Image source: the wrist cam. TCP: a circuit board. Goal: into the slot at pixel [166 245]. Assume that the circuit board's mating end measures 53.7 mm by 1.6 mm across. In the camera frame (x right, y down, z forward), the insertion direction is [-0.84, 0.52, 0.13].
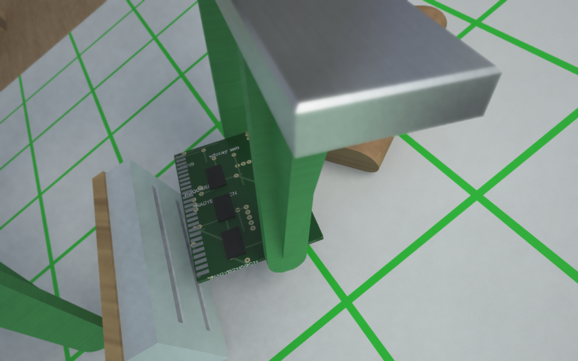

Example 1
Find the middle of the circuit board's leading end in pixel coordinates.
(184, 211)

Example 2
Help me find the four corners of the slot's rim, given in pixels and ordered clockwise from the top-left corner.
(152, 184), (156, 187), (184, 322), (179, 320)

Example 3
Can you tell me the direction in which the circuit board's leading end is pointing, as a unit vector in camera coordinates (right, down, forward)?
[-0.94, 0.32, -0.10]

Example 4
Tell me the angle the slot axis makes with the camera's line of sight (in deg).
63 degrees

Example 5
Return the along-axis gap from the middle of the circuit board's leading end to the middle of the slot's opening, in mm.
11.5 mm

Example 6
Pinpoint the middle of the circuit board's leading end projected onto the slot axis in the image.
(194, 227)

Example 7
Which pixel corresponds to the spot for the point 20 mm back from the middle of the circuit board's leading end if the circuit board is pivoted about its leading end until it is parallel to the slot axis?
(234, 180)

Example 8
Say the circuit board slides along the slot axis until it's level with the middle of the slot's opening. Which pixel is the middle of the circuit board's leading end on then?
(156, 229)

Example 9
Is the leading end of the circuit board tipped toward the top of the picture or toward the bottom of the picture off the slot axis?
up

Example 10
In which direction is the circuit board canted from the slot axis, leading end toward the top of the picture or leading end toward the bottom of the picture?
up

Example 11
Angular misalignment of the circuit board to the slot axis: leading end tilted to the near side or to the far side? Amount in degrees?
near side, 13 degrees

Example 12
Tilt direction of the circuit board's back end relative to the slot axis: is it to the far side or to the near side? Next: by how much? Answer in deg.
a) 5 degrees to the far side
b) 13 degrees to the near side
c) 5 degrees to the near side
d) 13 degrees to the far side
d

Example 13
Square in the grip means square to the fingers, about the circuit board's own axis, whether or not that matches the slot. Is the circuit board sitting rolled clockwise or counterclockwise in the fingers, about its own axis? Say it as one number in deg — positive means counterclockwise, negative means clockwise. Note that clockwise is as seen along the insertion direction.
2

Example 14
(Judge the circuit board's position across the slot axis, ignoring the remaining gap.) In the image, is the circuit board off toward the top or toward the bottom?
Top

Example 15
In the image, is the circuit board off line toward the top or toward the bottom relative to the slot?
Toward the top

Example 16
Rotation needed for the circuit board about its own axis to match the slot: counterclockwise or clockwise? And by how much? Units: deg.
counterclockwise, 3 degrees
